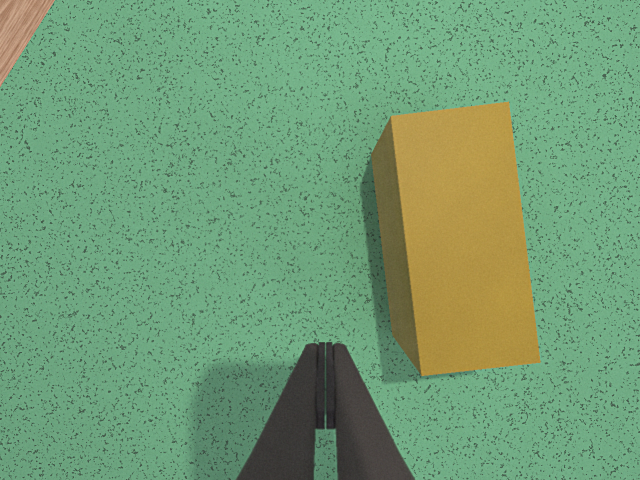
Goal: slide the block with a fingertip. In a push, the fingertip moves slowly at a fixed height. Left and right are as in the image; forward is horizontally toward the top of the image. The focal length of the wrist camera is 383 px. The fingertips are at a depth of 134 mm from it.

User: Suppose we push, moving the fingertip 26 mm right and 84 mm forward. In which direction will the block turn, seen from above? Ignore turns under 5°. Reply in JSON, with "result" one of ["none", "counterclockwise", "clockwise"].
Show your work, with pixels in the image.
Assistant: The push goes from (325, 349) to (401, 108).
In the image, it goes mostly up.
The center of mass is at (440, 239). Projected to the push's height, it's at (453, 239).
The push's line passes left of the center of mass.
Pushing up, left of the center of mass, turns it clockwise.
Answer: {"result": "clockwise"}

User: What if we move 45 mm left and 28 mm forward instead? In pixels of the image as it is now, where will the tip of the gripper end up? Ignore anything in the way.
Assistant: (198, 268)

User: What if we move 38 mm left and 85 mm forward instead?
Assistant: (218, 106)

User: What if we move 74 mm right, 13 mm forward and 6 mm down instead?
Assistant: (530, 309)

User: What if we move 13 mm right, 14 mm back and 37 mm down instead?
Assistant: (354, 357)

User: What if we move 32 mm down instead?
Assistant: (325, 328)

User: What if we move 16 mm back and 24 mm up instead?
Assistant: (325, 430)

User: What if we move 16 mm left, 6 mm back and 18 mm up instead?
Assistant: (271, 387)
